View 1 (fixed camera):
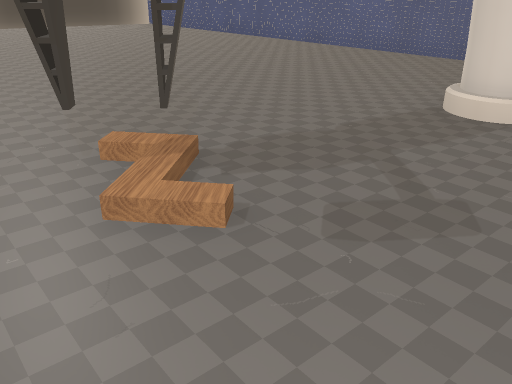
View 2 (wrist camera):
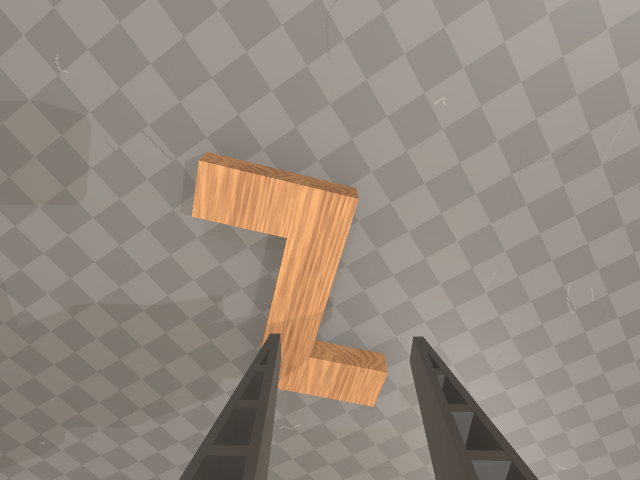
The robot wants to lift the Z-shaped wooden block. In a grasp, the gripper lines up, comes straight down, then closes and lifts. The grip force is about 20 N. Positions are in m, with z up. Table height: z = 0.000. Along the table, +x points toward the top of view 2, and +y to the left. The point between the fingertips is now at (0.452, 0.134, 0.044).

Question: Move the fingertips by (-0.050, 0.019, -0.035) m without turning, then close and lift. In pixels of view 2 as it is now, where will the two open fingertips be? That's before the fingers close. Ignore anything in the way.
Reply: (253, 379) and (348, 381)

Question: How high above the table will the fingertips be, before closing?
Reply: 0.009 m

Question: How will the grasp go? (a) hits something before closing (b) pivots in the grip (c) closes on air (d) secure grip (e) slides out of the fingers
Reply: a

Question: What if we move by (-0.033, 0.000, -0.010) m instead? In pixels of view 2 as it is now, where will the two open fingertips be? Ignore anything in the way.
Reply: (286, 393) and (398, 395)

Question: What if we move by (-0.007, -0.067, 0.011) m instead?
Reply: (478, 386) and (616, 389)

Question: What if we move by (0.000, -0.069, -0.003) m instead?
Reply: (474, 341) and (603, 343)

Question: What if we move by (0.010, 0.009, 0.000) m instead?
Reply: (254, 323) and (389, 326)
